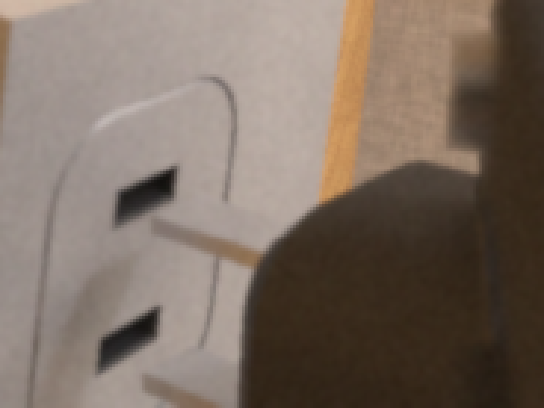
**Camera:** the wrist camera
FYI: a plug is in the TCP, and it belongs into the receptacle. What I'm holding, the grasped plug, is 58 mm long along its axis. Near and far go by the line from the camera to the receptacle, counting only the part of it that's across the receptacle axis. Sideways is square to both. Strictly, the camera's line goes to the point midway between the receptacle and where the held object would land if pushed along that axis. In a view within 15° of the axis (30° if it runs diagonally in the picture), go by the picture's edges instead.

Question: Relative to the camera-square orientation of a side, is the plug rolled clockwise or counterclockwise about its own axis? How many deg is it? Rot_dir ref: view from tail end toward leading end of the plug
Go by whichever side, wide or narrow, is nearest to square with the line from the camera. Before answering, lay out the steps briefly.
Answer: Across its leading end, its midline runs from (163, 375) to (173, 203)
Square to the camera, that would run from (136, 380) to (199, 203)
So it's rolled about 29° counterclockwise
Answer: 29° counterclockwise

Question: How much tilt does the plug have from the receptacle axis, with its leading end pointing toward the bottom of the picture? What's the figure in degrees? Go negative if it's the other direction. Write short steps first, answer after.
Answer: Leading end at (168, 289)
20 mm back along its center line: (374, 366)
If it were straight, that would be at (377, 389)
The difference has a component of 19.4 px toward the top of the picture
At about 14.54 px/mm, that's 19.4 / 14.54 = 1.3 mm
Its tail end leans asin(1.3 / 20) = 4° that way, so its leading end points toward the bottom of the picture
Answer: 4

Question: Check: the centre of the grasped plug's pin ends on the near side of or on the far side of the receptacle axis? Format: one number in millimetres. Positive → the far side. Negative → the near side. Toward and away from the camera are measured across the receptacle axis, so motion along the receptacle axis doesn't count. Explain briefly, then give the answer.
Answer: Leading end at (168, 289), receptacle at (137, 267)
Gap along the axis ≈ 4.0 mm
Pushed straight in, it lands at (131, 271)
Its miss has a component of 4.3 px to the near side
Scale that way ≈ 6.31 px/mm
Offset = 4.3 / 6.31 = 0.7 mm
Answer: -0.7

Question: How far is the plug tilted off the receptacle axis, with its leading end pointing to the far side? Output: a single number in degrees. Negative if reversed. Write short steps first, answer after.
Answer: If it were straight, the plug would be seen about 60° from end-on
It's seen about 55° from end-on
Its tail end leans 60 - 55 = 5° to the near side, so its leading end points to the far side
Answer: 5
